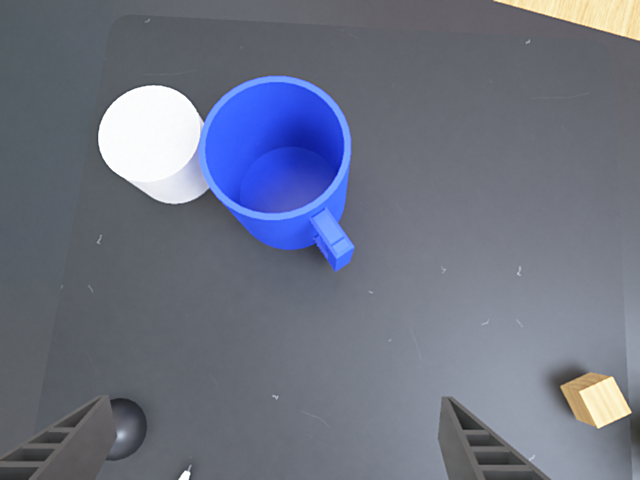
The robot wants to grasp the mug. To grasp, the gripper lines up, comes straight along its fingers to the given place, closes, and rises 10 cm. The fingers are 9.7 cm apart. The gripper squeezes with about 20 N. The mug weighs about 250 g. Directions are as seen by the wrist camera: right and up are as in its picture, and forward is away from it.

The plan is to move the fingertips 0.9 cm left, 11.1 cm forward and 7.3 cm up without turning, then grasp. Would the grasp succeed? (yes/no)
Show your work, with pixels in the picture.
Open fingertips: [192, 203] and [366, 202]
Their height above the table: 9.0 cm
Way in: clear.
The fingers overlap it by 1.2 cm from their tips.
They meet a corner or a slope.
That's too steep for friction to hold.
Answer: no

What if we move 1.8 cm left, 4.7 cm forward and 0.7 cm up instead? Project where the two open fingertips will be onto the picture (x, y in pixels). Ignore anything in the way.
[124, 351] and [362, 352]

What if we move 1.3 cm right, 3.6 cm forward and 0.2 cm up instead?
[193, 373] and [448, 373]
